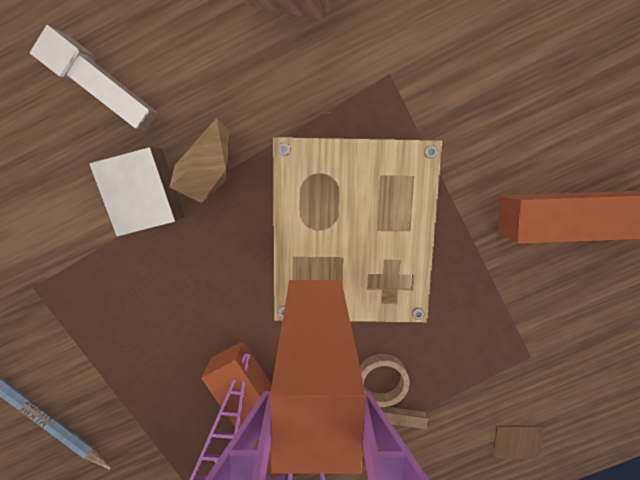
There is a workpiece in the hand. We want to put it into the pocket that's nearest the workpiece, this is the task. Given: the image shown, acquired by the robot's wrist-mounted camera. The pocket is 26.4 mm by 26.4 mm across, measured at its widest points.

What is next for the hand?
Tilt the workpiece's tail end 2 degrees toward the camera, pivoting on its tip. Shift the workpiece 1.6 mm right and 6.0 mm toward the camera. Then push it straight in.
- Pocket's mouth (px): [318, 281]
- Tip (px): [314, 304]
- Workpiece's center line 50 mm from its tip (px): [315, 361]
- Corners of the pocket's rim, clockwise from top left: [293, 256], [343, 257], [342, 305], [292, 304]
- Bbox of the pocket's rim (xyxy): [292, 256, 343, 305]
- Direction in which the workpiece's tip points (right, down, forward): [-0.02, -0.25, 0.97]
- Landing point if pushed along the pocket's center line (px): [315, 291]
